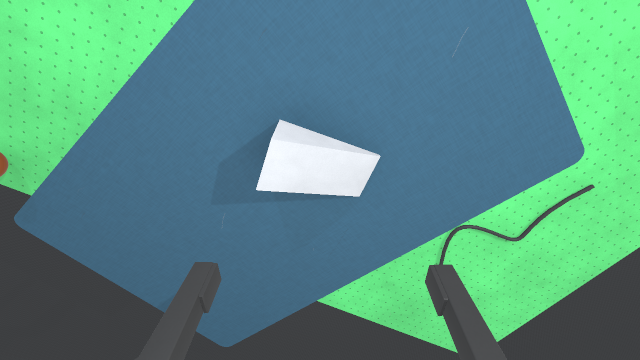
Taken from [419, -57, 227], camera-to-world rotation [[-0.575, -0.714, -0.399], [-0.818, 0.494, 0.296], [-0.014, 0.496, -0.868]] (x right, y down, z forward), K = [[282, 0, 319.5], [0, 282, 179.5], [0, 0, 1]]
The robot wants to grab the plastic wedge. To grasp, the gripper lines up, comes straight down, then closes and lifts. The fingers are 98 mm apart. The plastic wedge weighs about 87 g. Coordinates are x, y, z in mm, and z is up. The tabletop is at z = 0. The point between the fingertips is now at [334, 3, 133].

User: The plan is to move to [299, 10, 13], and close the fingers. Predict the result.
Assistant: It slips out as the fingers close.

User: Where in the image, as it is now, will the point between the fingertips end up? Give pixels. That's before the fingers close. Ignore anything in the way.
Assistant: [338, 194]

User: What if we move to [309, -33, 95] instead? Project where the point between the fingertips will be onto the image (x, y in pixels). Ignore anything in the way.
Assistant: [397, 222]

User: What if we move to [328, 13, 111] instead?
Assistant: [314, 255]

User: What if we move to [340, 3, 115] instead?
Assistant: [316, 238]

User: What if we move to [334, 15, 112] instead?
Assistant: [304, 251]

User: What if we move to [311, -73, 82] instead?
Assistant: [453, 175]

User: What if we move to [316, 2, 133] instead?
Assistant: [344, 292]

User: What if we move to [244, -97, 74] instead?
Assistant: [519, 223]
